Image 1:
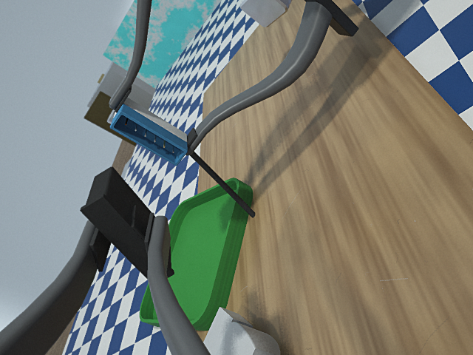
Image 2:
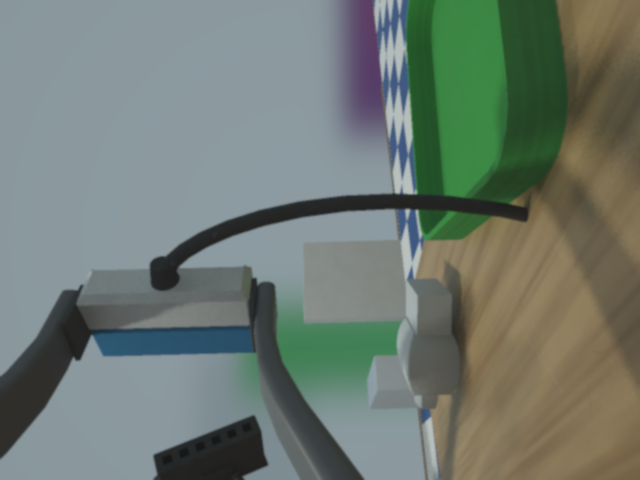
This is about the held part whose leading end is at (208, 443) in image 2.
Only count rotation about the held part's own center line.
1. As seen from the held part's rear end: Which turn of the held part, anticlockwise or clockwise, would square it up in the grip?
clockwise

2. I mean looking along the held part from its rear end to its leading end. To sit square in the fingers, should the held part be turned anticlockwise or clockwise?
clockwise

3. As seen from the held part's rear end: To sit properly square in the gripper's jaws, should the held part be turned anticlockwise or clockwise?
clockwise

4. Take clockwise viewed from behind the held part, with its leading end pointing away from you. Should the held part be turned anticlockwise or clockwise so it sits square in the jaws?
clockwise
